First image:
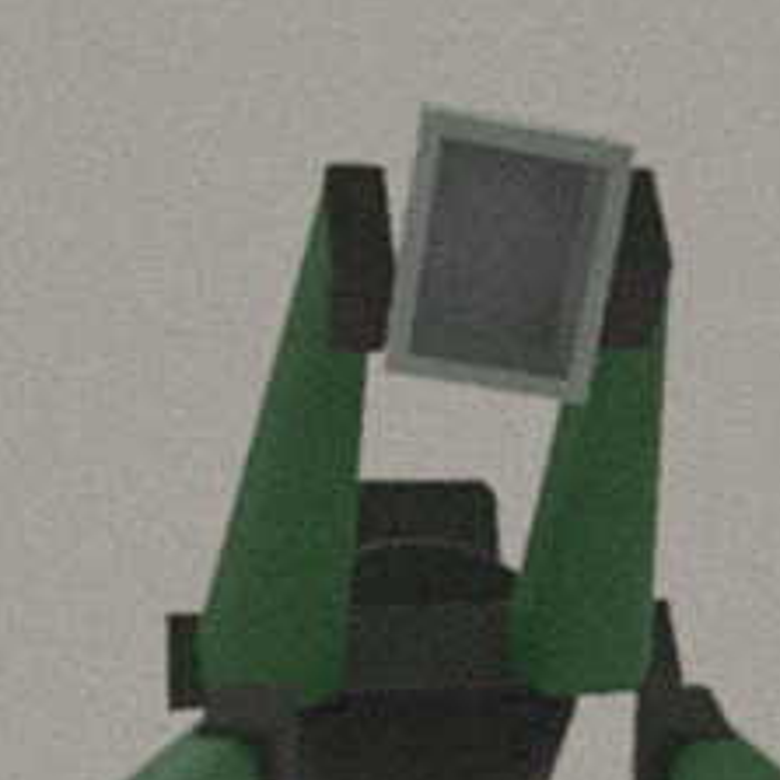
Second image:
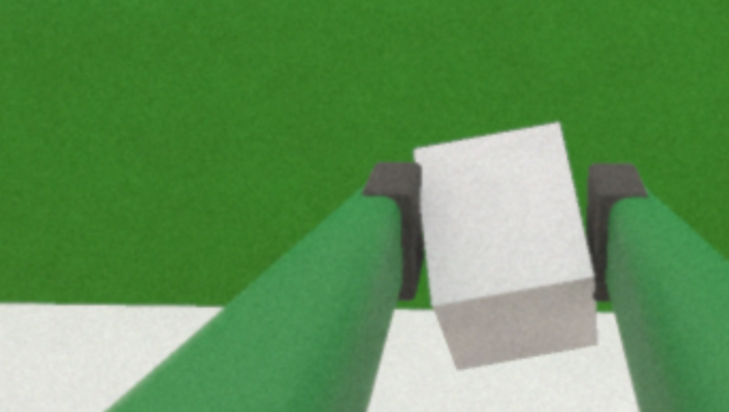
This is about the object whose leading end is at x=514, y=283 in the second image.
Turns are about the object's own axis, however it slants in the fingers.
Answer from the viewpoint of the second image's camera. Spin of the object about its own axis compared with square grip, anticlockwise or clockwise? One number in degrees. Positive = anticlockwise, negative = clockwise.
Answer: +9
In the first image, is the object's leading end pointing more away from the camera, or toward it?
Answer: toward
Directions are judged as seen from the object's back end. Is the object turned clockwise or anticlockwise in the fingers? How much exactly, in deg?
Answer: 9° anticlockwise
